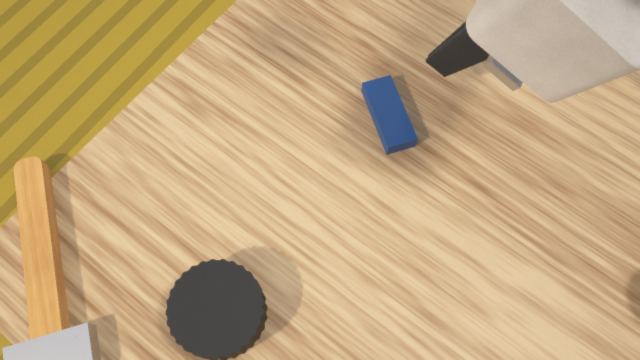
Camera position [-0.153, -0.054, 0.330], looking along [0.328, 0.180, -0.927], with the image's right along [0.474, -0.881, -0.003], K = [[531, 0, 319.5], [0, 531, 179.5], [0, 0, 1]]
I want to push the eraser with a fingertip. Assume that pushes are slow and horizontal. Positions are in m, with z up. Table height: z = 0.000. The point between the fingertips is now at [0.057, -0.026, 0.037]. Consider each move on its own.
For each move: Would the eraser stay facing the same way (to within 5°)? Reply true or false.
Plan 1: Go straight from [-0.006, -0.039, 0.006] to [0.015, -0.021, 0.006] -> true
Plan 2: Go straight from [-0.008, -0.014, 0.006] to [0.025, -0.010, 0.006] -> false
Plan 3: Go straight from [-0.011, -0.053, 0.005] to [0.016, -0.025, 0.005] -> true
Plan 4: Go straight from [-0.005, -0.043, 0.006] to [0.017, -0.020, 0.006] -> true
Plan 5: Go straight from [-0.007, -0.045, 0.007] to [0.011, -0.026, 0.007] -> true
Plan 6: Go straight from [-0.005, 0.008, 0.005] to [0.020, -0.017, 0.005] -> false
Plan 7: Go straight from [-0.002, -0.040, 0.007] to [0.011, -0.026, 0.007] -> true
